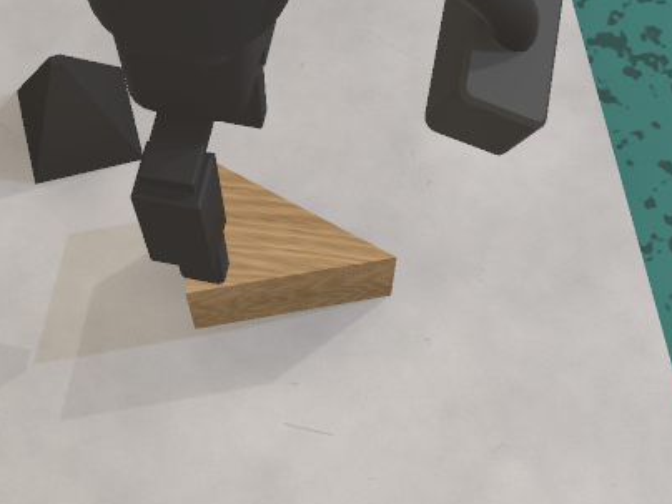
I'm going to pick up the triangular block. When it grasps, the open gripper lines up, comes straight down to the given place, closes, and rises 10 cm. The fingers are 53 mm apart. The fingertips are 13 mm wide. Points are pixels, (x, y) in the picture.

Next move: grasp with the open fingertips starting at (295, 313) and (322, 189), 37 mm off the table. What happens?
It's held firmly, and lifts cleanly.
